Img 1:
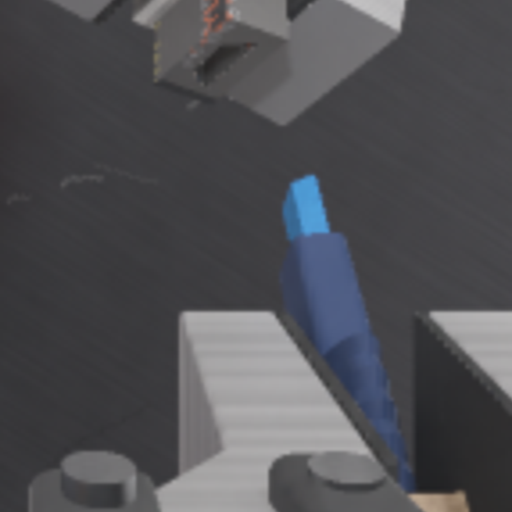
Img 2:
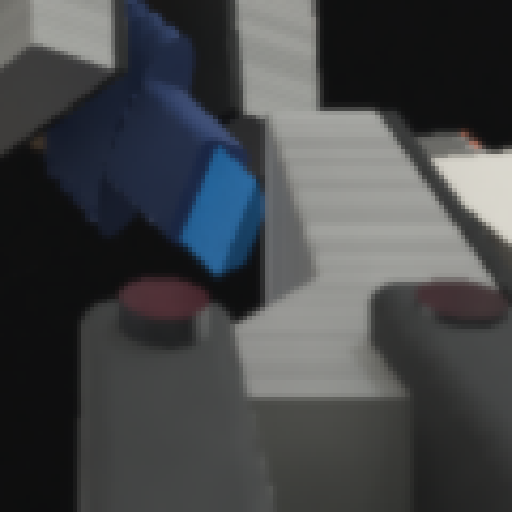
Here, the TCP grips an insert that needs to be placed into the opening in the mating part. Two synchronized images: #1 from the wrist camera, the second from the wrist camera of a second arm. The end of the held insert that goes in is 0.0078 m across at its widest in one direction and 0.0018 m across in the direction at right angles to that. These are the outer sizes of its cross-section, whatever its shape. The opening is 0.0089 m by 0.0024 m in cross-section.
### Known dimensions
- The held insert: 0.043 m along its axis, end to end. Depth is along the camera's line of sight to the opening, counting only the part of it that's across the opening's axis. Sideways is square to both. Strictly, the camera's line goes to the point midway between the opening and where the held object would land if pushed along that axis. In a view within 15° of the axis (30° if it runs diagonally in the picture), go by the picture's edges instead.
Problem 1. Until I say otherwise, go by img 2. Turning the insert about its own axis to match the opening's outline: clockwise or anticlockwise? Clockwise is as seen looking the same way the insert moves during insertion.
clockwise
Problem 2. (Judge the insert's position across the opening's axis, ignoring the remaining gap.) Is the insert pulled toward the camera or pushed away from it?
pulled
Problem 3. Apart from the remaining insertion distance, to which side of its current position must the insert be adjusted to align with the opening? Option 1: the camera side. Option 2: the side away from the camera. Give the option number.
2
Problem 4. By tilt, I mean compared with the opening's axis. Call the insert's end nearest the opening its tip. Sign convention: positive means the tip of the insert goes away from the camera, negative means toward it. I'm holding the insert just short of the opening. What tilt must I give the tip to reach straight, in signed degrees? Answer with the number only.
-9
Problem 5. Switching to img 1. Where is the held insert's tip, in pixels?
(296, 195)
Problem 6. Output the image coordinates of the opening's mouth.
(218, 62)
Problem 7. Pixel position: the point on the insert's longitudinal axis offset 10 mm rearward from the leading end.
(321, 298)
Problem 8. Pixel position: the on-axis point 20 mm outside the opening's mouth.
(222, 262)
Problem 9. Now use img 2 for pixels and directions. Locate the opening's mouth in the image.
(422, 227)
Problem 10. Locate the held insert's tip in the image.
(247, 230)
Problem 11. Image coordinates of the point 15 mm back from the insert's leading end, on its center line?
(157, 147)
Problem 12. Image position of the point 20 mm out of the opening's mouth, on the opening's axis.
(312, 129)
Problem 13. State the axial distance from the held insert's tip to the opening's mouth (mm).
9.0 mm
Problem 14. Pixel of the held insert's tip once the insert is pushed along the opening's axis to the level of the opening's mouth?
(292, 282)
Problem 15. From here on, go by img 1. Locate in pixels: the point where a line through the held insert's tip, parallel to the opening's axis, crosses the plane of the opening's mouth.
(292, 110)
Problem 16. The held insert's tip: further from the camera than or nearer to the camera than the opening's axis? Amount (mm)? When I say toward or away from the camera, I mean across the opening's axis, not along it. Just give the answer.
further, 8.1 mm
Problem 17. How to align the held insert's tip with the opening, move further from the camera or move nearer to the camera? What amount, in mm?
nearer, 8.1 mm
